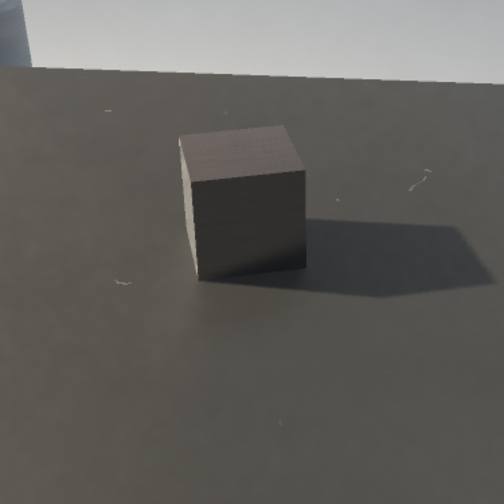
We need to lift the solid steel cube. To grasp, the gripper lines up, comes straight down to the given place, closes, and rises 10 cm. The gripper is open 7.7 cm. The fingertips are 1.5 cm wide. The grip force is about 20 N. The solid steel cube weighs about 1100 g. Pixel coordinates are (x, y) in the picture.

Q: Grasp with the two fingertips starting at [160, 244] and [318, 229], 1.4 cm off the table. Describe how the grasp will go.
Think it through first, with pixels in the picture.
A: Way in: clear.
The fingers overlap it by 3.9 cm from their tips.
Width at the pads: 5.2 cm
Once gripped, the pads press on it head-on.
Weight: about 1100 g
Center of mass: [242, 201], 1.3 cm horizontally from the middle of where it's gripped
The pads can hold that.
Answer: It's held firmly, and lifts cleanly.
